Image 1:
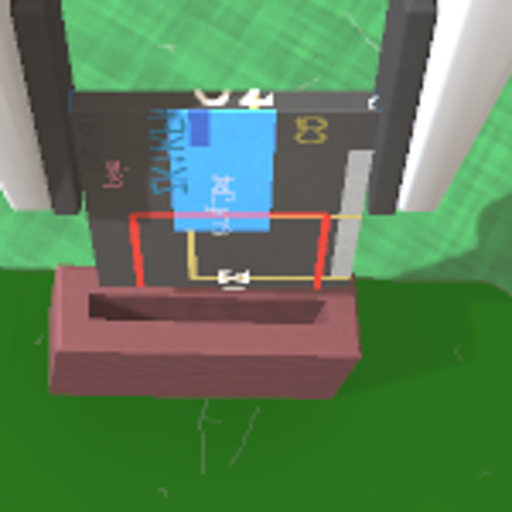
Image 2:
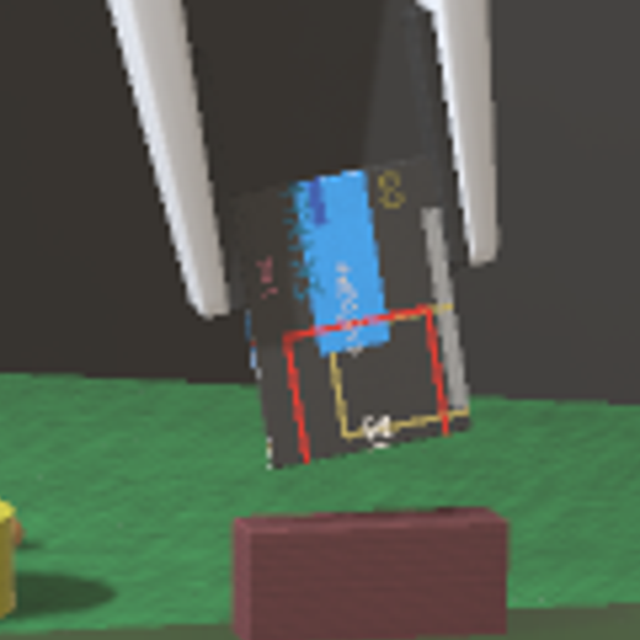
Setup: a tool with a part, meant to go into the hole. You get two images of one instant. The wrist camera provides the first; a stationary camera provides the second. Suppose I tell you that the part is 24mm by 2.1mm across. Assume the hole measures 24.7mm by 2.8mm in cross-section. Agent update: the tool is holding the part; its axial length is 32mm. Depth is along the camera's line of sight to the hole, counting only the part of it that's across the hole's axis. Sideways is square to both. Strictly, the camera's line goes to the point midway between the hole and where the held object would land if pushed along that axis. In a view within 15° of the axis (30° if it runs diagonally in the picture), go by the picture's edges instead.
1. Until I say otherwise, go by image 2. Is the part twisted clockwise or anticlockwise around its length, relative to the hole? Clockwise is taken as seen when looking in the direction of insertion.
Clockwise
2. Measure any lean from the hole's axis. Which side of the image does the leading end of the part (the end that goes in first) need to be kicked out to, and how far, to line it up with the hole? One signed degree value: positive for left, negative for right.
10°
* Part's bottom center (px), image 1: (224, 278)
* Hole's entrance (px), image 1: (210, 309)
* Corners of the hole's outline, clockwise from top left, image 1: (89, 293), (327, 299), (329, 324), (89, 319)
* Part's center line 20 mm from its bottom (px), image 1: (224, 176)
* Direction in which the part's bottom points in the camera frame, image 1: [0.02, 0.50, 0.87]
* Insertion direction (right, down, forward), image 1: [-0.14, 0.47, 0.87]
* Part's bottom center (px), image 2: (371, 448)
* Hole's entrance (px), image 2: (370, 517)
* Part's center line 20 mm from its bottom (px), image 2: (344, 279)
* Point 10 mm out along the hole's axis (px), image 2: (371, 433)
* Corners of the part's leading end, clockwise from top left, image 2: (270, 467), (468, 427), (472, 429), (273, 469)
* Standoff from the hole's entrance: 8.2 mm
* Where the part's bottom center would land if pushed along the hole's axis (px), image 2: (370, 517)
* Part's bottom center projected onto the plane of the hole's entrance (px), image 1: (210, 310)
